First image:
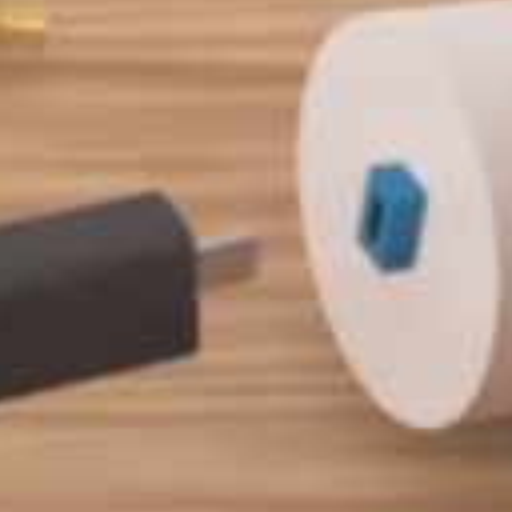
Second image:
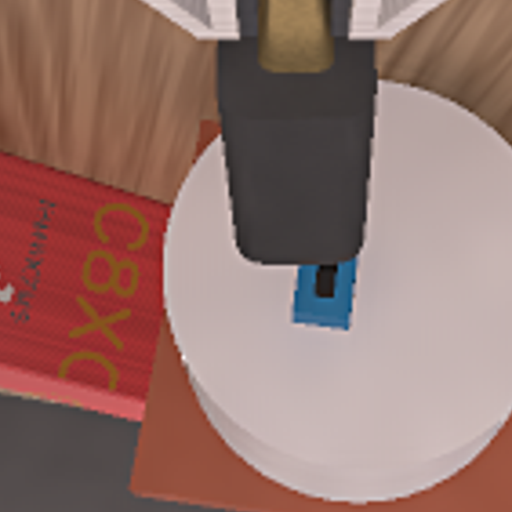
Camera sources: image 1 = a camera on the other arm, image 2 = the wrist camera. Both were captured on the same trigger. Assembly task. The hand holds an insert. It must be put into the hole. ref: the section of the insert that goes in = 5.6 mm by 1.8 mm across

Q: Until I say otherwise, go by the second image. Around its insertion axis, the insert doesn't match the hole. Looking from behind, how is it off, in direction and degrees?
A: Counter-clockwise by 8°
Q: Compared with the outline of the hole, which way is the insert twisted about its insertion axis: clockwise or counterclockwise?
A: It's twisted counterclockwise.
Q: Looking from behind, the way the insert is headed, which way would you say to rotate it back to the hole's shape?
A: Clockwise.
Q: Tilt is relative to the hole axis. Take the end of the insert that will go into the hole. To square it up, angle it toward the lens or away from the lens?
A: Away from the lens
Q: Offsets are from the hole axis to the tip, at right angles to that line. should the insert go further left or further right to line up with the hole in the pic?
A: further right
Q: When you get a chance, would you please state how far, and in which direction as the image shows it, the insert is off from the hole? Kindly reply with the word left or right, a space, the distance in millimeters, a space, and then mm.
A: left 3 mm
